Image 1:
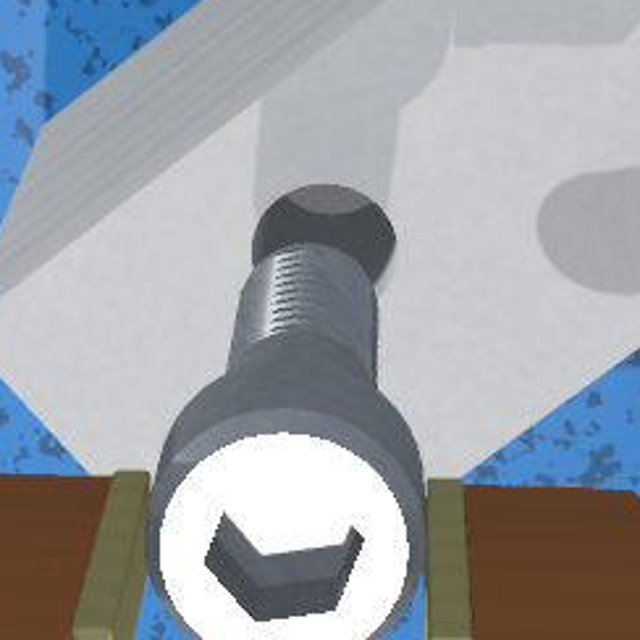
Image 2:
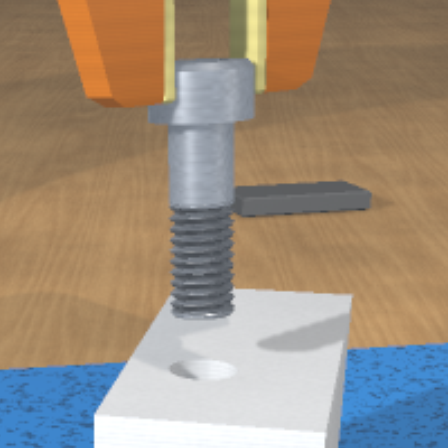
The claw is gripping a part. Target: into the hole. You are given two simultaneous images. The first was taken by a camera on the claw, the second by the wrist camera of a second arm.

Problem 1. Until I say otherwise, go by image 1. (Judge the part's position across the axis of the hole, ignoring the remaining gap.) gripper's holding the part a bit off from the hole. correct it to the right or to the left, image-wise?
to the right
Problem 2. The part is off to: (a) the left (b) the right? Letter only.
a
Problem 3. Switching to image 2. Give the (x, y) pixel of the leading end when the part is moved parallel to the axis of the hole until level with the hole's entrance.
[199, 370]
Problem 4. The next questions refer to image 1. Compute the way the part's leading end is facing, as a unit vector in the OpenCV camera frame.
[0.00, -0.17, 0.99]
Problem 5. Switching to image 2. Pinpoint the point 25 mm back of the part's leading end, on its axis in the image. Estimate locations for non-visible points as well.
[200, 99]
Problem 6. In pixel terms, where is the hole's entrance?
[203, 369]
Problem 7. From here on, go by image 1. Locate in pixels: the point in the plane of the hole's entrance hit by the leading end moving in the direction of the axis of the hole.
[313, 253]
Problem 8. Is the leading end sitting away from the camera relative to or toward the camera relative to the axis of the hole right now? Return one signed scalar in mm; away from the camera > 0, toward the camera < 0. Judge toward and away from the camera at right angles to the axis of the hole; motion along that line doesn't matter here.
0.1
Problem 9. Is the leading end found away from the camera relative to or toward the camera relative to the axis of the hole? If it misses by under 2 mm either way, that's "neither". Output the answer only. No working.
neither
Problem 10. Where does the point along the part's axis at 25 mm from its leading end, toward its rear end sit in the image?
[288, 507]
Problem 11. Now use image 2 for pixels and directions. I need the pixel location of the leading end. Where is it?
[202, 313]
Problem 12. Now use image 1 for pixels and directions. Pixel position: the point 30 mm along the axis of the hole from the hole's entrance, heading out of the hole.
[305, 520]
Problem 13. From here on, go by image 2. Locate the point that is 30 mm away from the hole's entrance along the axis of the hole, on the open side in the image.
[215, 120]
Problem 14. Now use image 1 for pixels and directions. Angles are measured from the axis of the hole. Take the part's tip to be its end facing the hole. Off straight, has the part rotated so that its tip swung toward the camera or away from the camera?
Away from the camera
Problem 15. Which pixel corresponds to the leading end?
[309, 307]
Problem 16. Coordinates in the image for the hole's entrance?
[324, 252]
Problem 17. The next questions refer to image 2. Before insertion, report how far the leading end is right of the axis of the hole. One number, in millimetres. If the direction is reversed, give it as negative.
-0.4
